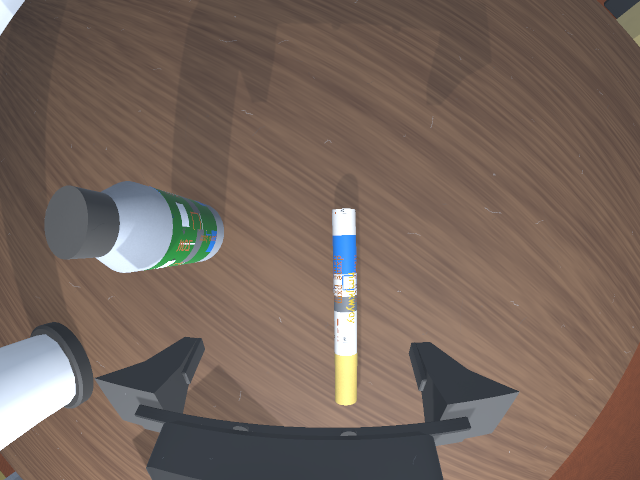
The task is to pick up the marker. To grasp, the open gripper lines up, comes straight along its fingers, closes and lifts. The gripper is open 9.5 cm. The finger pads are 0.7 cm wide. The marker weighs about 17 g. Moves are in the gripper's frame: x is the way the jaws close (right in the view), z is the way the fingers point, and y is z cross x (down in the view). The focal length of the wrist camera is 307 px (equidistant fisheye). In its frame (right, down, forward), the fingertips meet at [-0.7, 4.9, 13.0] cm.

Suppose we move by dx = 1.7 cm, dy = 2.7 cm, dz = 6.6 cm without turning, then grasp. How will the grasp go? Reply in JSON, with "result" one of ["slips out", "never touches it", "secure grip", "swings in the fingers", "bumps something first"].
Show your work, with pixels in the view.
Open fingertips: [267, 307] and [407, 307]
Their height above the table: 1.5 cm
Way in: clear.
The fingers overlap it by 0.3 cm from their tips.
They meet a corner or a slope.
That's too steep for friction to hold.
Answer: {"result": "slips out"}

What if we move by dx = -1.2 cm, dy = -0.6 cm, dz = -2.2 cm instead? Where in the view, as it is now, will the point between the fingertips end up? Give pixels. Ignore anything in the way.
[268, 376]

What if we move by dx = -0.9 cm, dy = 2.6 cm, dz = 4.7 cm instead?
[296, 325]

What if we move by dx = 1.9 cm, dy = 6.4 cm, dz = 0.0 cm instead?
[340, 423]

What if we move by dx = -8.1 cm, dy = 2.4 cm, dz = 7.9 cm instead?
[203, 290]

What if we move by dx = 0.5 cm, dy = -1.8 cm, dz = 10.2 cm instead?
[321, 226]

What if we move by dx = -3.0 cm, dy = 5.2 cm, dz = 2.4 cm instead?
[262, 379]

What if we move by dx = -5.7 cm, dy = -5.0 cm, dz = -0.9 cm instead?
[147, 257]

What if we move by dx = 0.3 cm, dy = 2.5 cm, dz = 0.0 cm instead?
[312, 383]
